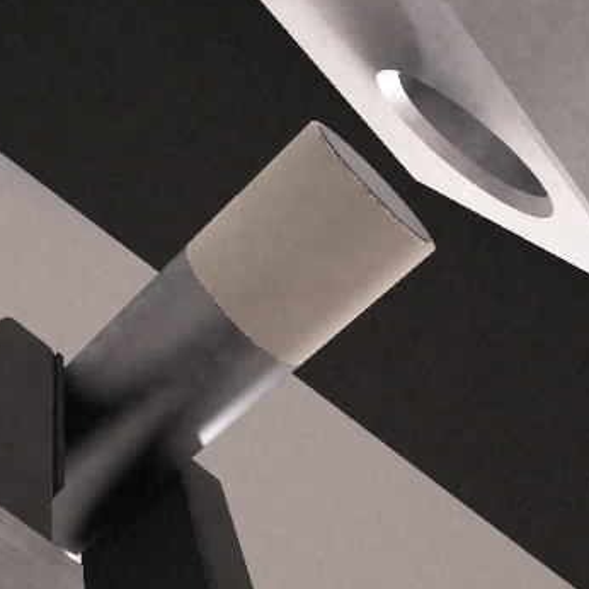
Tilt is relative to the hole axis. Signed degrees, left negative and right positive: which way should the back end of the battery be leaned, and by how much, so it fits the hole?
+6°

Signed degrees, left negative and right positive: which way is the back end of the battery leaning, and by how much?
-6°

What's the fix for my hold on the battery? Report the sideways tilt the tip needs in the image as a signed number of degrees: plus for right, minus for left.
-6°

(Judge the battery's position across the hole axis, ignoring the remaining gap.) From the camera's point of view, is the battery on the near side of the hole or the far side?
The far side.

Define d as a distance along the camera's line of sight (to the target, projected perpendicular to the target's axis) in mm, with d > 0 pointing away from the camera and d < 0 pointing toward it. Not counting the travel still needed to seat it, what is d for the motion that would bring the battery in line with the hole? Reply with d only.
-1.4

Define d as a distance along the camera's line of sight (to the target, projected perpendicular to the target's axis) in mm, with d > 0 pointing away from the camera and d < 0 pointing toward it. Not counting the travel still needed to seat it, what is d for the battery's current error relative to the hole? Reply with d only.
1.4

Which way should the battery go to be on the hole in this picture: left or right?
right

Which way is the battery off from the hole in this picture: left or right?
left

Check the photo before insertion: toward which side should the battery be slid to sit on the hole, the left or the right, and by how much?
The right, 4.5 mm

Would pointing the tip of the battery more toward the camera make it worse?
Yes
